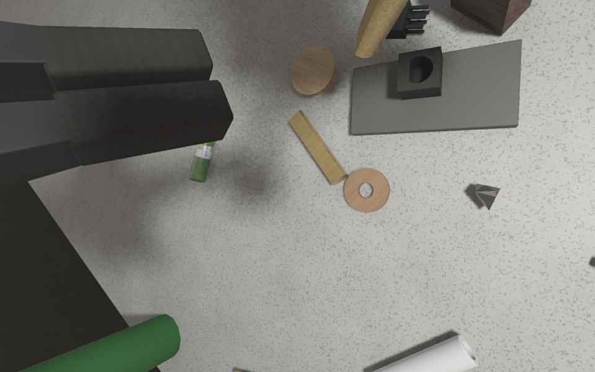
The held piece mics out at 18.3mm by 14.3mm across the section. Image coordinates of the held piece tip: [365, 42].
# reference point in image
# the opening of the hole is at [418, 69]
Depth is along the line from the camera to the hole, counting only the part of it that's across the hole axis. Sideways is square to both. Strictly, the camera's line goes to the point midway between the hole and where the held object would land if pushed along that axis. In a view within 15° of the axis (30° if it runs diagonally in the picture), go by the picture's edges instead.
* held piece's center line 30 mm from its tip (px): [378, 13]
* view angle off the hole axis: 22°
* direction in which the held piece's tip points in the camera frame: [0.01, -0.02, 1.00]
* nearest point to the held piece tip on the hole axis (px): [401, 24]
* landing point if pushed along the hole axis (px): [390, 81]
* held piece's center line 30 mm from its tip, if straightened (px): [347, 16]
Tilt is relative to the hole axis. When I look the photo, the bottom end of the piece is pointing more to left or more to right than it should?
left
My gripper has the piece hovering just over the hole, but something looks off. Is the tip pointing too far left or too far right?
Too far left.
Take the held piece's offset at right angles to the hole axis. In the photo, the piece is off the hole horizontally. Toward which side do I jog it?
The right side
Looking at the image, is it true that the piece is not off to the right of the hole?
Yes
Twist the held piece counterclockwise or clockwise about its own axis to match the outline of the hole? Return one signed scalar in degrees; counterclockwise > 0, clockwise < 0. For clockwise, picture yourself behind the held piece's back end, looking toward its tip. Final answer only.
4
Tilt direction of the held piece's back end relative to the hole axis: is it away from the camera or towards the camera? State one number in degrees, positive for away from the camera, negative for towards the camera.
-15
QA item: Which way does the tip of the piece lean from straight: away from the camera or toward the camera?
The tip leans 15° away from the camera.
